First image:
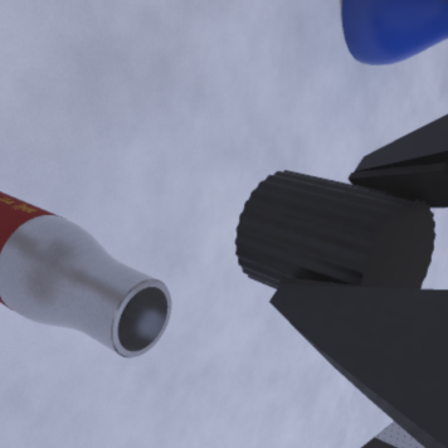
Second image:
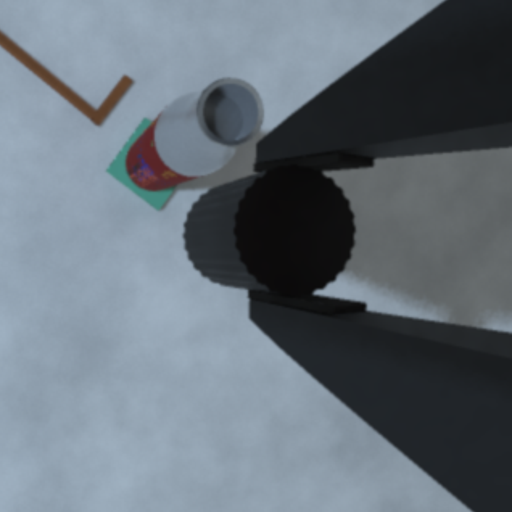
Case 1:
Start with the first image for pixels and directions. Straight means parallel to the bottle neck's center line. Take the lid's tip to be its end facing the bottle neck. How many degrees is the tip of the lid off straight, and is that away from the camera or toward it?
6.0°, away from the camera

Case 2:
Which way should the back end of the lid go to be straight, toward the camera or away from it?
Away from the camera, by 6.0°.

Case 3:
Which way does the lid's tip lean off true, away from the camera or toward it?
Away

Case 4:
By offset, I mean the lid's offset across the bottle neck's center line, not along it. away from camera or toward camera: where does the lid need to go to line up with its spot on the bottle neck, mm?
toward camera, 14.5 mm

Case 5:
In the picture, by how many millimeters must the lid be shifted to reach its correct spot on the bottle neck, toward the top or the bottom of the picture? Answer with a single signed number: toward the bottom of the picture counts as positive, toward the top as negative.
+30.1 mm
